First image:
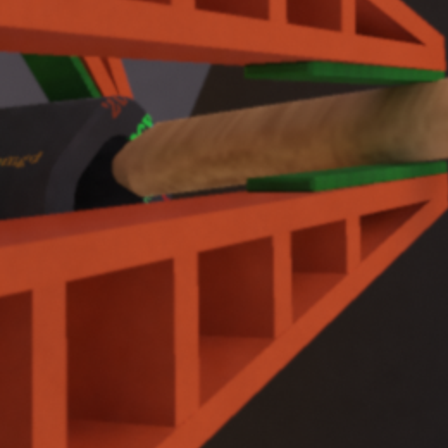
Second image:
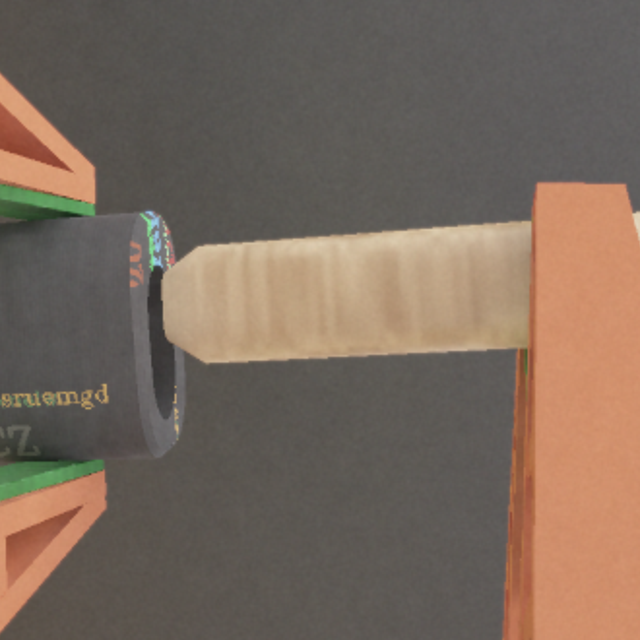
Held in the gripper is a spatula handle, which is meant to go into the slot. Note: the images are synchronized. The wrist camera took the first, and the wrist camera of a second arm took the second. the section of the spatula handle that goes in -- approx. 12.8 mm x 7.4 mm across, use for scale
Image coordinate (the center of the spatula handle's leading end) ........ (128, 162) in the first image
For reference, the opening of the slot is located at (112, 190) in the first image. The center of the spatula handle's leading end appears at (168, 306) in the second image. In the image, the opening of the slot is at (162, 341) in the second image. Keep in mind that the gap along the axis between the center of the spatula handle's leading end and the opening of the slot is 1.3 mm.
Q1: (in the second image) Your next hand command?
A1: Tilt the spatula handle's rear end 3° away from the camera, pivoting on its leading end. Turn it 8° counterclockwise, as seen from its rear end. Move the spatula handle 3.9 mm down in the image and 2.0 mm away from the camera. Then guide it straight in.
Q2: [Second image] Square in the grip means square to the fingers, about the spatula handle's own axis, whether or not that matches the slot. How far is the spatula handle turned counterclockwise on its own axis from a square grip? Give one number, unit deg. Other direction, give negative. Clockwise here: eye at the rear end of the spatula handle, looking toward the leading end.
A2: 30
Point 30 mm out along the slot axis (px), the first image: (310, 175)
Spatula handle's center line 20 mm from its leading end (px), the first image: (254, 144)
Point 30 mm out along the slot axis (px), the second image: (437, 327)
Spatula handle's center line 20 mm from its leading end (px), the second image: (350, 295)
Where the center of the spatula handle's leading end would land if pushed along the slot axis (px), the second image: (156, 307)
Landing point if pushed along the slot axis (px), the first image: (120, 162)
